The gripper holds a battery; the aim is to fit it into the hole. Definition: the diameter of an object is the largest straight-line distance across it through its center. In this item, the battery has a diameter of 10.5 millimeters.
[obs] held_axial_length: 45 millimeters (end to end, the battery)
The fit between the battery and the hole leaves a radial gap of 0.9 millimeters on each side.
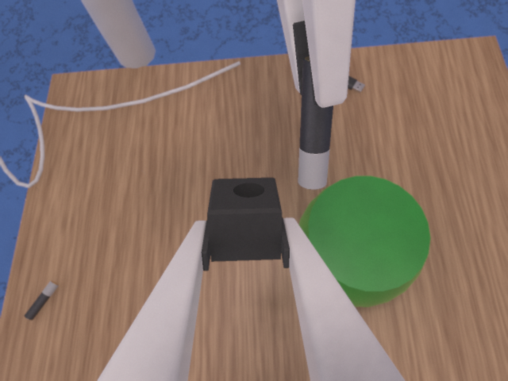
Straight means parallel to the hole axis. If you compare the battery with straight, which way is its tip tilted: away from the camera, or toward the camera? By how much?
Away from the camera, 3 degrees

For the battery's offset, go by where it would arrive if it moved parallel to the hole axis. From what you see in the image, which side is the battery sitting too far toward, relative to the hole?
The right

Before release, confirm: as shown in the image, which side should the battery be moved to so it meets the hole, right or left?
Left

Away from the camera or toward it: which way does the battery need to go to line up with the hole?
away
